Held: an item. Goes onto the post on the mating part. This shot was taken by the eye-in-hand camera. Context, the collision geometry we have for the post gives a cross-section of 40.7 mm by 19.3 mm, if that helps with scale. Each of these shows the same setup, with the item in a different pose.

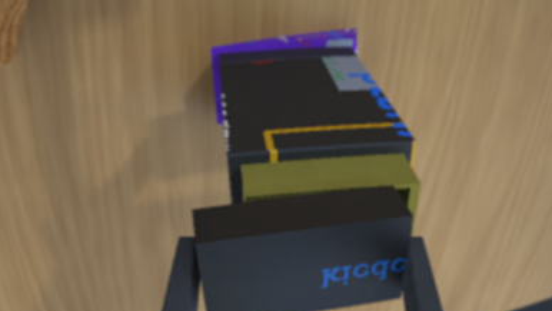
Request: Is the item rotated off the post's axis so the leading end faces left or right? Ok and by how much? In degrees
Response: 4° left
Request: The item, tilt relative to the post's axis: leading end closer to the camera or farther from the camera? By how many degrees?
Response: 1° farther
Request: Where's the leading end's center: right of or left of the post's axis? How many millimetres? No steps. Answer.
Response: 9 mm left
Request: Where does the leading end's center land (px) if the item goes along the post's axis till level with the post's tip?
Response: (293, 228)

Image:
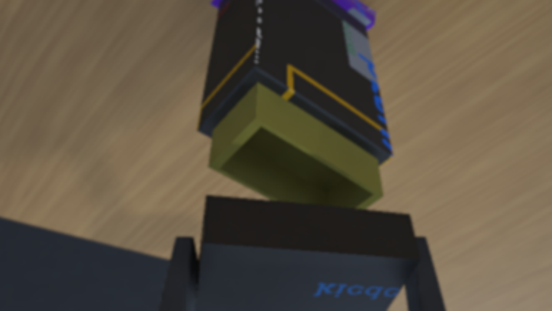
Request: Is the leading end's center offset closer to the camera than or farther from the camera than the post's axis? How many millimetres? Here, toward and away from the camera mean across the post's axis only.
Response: 0 mm
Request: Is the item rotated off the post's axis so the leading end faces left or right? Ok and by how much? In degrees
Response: 3° left
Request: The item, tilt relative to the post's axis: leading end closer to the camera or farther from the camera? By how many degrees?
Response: 1° closer
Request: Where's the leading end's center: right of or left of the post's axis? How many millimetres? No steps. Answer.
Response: 0 mm
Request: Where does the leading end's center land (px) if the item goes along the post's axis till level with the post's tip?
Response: (299, 181)
